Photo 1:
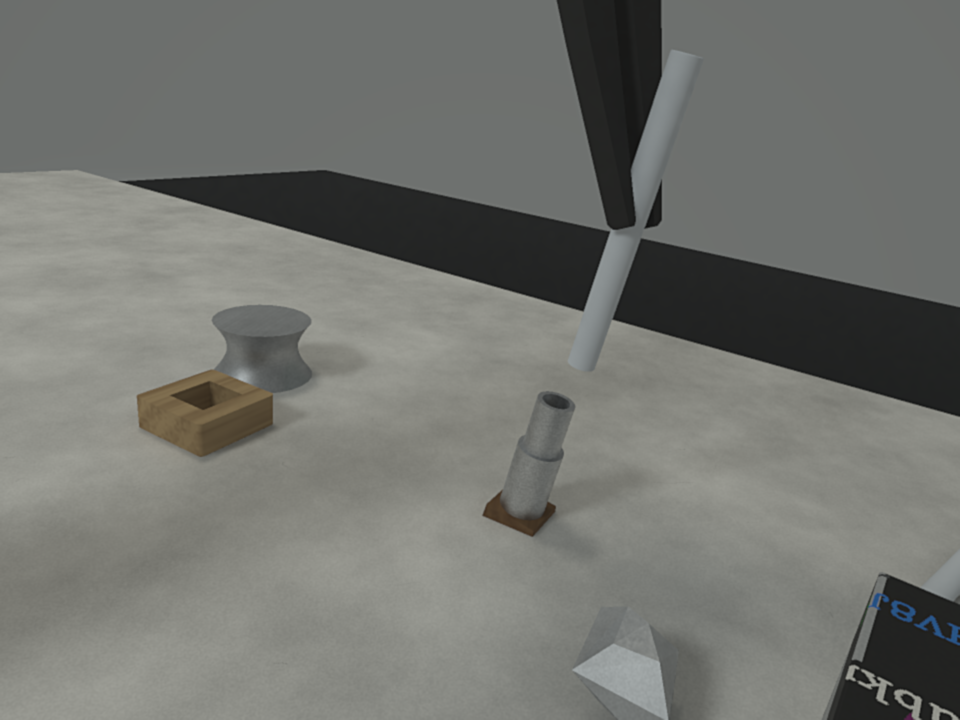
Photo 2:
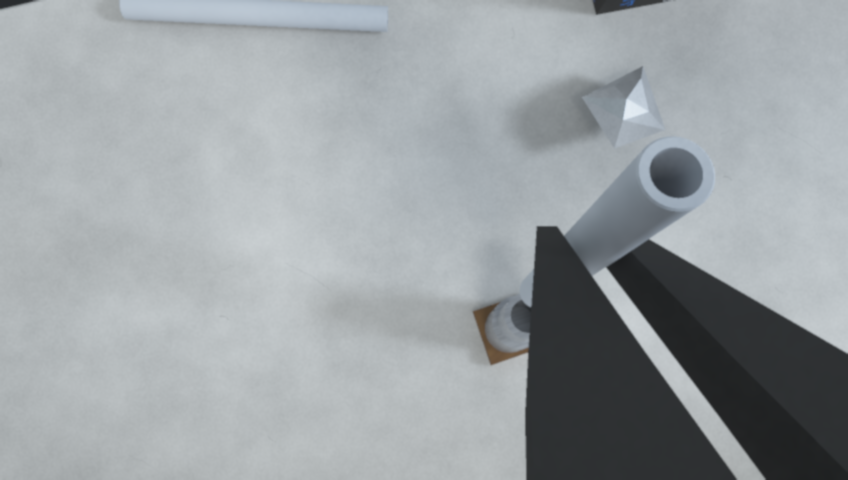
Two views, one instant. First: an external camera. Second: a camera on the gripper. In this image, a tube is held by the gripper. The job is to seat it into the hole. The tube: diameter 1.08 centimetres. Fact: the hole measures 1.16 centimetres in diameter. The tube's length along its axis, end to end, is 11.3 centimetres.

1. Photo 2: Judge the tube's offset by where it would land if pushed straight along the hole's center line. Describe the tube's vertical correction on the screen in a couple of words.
Move it down
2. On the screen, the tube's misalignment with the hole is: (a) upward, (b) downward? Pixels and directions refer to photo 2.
(a) upward
